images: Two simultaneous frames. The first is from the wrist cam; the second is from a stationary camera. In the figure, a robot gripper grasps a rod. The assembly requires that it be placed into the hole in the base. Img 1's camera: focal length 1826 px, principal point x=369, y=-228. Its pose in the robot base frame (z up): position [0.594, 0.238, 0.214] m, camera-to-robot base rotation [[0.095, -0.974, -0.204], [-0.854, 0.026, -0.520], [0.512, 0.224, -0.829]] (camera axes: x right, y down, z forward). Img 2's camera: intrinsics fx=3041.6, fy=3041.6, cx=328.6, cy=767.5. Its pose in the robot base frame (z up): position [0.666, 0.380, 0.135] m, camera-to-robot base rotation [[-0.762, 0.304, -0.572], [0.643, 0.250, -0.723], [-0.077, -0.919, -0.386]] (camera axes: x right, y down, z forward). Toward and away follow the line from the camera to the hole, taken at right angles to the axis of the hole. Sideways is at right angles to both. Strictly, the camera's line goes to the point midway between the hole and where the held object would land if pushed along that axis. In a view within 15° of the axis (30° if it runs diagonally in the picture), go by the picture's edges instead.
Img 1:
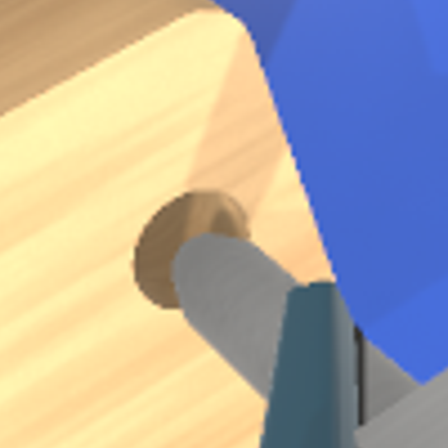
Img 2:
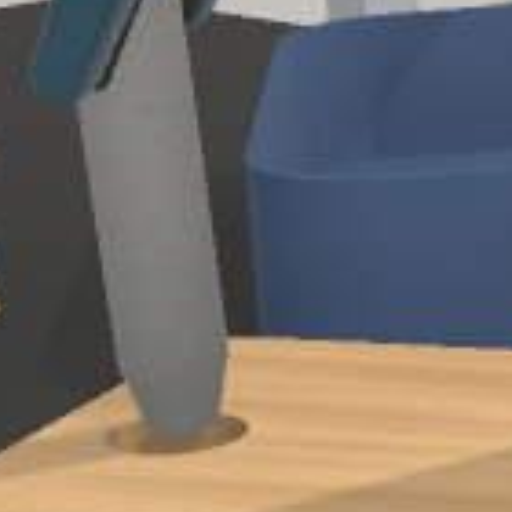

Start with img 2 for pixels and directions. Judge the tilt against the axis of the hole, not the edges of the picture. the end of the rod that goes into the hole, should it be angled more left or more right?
left
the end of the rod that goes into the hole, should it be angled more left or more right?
left
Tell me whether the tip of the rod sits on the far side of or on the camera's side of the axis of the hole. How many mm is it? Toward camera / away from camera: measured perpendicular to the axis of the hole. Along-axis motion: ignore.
1.6 mm to the far side
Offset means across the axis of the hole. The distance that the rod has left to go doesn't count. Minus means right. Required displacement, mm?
0.7 mm
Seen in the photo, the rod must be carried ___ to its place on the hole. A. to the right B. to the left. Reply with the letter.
B
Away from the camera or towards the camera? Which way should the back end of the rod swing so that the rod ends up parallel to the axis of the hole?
away
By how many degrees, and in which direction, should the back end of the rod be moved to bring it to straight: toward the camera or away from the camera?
5°, away from the camera
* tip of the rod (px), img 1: x=201, y=264
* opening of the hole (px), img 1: x=192, y=249
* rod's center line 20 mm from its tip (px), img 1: x=284, y=341
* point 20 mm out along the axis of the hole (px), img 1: x=280, y=339
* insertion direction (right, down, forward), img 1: [-0.51, -0.22, 0.83]
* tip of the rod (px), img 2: x=182, y=420
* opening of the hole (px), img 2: x=176, y=433
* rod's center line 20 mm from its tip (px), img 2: x=152, y=218
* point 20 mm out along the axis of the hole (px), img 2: x=155, y=225
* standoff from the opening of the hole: 0.7 mm
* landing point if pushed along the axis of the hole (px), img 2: x=183, y=428
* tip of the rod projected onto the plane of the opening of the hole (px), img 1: x=198, y=261
